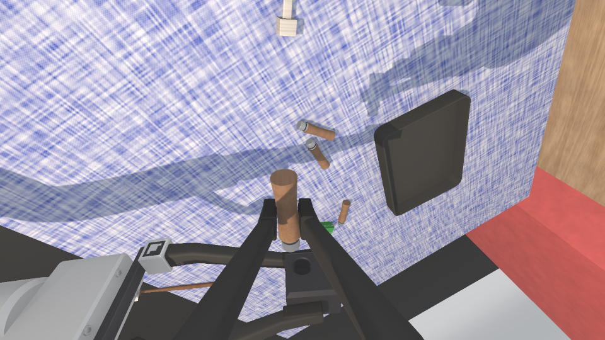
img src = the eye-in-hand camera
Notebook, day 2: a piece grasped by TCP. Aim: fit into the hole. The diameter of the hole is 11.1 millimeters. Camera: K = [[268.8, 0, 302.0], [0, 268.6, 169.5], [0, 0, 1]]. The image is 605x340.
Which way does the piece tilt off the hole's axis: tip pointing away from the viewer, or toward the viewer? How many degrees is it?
0°
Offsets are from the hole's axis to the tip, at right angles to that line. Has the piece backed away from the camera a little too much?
Yes
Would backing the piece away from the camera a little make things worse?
Yes
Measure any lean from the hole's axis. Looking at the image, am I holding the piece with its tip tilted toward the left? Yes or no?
No
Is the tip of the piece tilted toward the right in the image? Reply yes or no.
yes
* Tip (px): (291, 244)
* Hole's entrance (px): (302, 266)
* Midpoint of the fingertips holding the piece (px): (287, 208)
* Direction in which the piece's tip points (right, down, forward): [0.05, 0.81, 0.59]
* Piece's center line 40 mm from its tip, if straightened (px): (287, 191)
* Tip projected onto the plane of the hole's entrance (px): (291, 257)
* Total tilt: 2°
